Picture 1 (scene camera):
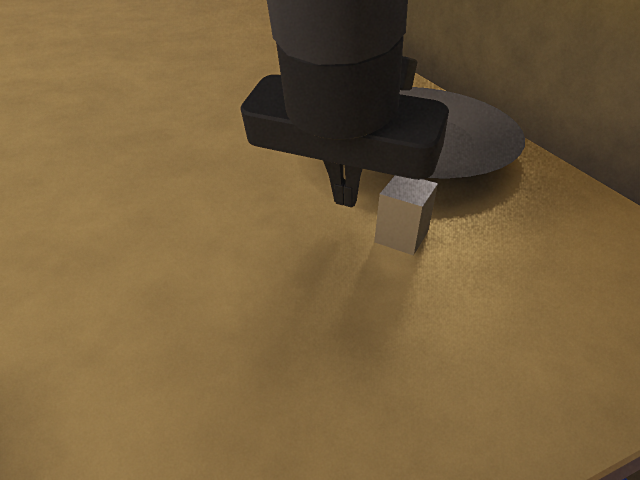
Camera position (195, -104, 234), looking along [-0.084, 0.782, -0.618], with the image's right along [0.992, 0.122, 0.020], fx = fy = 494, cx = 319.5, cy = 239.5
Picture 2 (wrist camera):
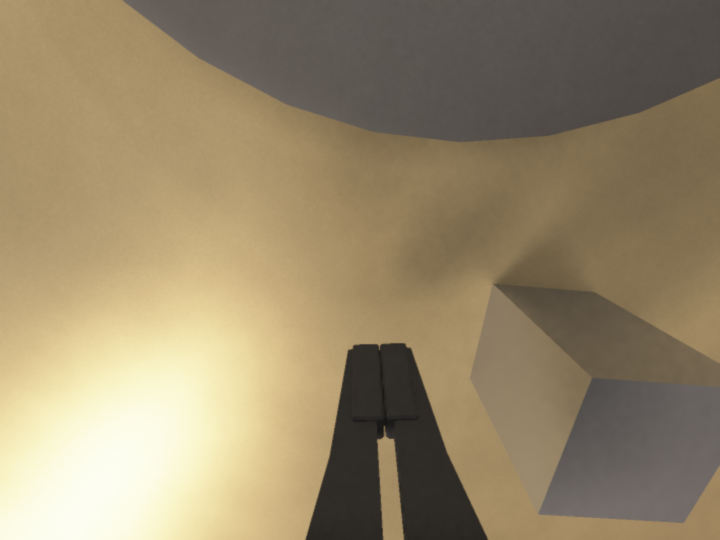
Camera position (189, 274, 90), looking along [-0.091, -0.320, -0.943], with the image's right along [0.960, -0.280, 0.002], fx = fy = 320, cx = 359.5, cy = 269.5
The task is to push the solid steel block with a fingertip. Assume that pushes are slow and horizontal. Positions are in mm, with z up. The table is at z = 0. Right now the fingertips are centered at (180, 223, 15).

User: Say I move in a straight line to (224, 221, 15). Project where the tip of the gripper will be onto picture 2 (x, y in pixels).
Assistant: (545, 321)

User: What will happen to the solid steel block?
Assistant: It slides, and turns clockwise by about 15° (seen from above).
